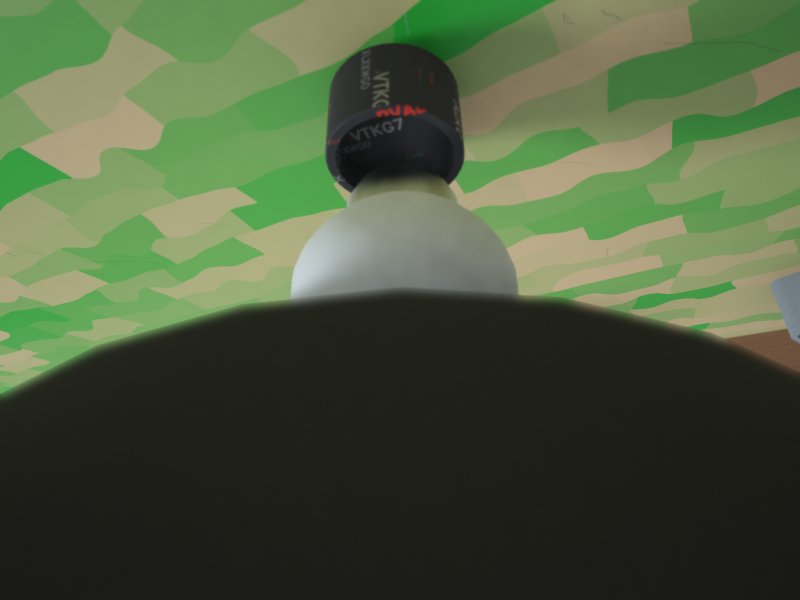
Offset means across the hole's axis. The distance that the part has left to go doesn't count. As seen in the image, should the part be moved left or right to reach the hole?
Left

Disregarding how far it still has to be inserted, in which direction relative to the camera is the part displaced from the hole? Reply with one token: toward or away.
away

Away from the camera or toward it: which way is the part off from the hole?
away
